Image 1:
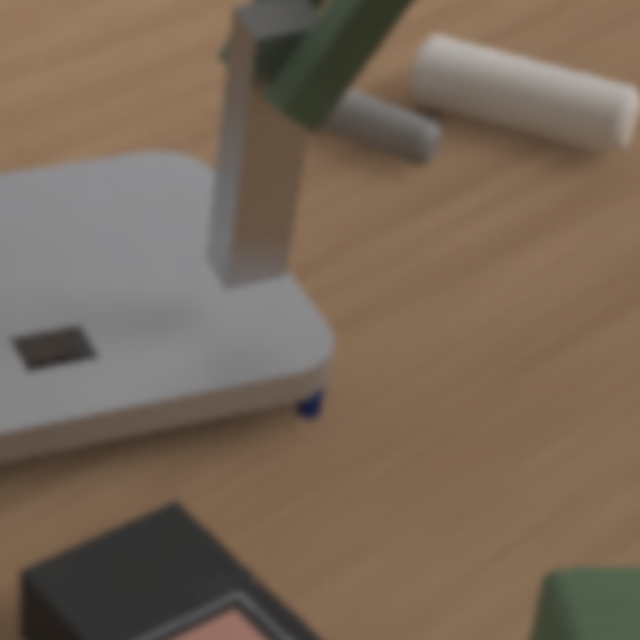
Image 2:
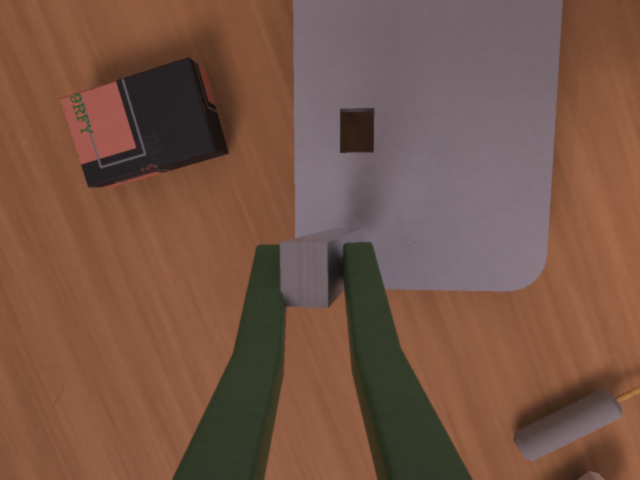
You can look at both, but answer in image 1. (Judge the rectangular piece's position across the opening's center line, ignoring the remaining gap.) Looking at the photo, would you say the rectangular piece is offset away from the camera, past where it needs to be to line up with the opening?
Yes

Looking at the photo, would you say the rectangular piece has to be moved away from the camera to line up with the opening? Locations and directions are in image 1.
No

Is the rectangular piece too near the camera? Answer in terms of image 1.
No

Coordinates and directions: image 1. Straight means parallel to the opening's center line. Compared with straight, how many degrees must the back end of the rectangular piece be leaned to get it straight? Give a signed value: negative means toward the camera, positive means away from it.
+8.2°

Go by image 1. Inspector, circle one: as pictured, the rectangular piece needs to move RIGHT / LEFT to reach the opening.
Left

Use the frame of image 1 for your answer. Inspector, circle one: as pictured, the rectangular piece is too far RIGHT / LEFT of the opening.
Right

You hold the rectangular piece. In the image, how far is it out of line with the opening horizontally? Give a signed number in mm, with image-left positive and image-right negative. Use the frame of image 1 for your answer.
-35.3 mm
